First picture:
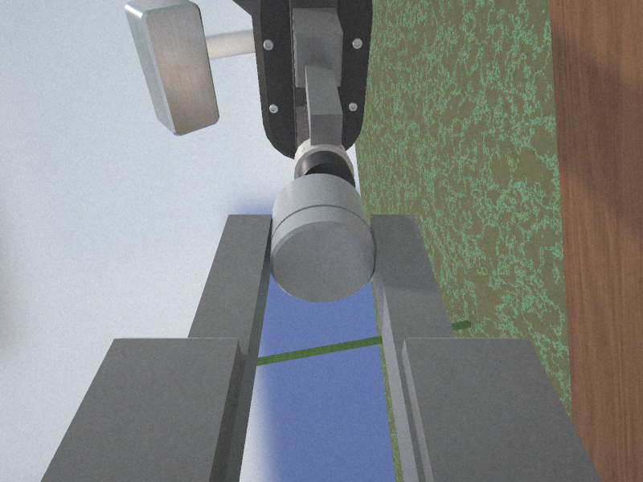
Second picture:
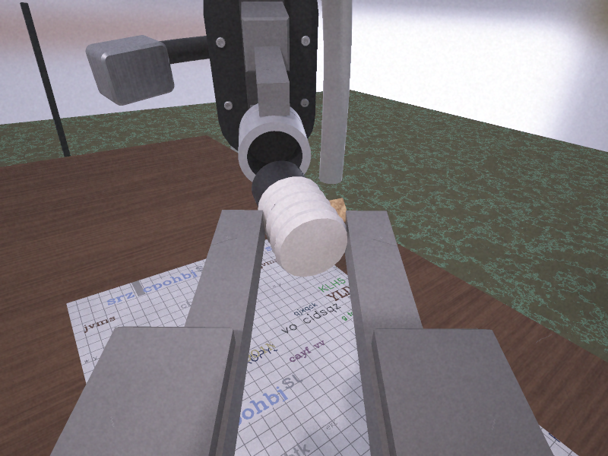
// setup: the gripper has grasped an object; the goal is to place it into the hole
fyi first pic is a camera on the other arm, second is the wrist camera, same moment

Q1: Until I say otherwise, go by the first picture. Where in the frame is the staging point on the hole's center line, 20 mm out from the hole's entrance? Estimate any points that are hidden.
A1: (314, 180)
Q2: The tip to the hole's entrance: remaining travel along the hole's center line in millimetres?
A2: 13.6 mm
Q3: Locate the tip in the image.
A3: (327, 189)
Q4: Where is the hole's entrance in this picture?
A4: (318, 213)
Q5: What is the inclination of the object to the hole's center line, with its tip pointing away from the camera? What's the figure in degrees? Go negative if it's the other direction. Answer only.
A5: -12
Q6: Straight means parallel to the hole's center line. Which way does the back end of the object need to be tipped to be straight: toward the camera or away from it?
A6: The back end needs to be tipped toward the camera.
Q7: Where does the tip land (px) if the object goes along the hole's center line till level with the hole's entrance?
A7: (330, 213)
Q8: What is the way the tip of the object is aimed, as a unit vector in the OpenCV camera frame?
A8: [0.06, 0.43, -0.90]
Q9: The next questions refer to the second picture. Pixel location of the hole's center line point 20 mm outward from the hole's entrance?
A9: (279, 184)
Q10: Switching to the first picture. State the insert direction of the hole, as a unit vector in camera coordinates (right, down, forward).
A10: [0.06, 0.61, -0.79]
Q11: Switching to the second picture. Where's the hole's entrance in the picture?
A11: (275, 157)
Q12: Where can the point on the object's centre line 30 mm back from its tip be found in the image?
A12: (306, 235)
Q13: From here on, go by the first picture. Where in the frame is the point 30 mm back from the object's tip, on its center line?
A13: (321, 165)
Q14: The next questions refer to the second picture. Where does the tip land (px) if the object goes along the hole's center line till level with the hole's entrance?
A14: (275, 166)
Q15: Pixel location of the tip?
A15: (277, 184)
